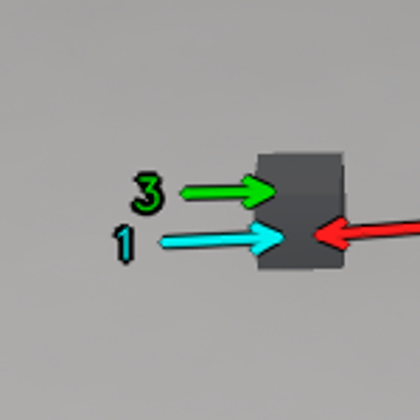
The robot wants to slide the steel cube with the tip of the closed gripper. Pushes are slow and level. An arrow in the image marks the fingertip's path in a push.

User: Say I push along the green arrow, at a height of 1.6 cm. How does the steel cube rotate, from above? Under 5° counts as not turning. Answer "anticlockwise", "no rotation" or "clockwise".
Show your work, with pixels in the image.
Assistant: The push goes from (186, 193) to (269, 191).
In the image, it goes mostly right.
The center of mass is at (300, 210). Projected to the push's height, it's at (300, 205).
The push's line passes above the center of mass.
Pushing right, above the center of mass, turns it clockwise.
Answer: clockwise
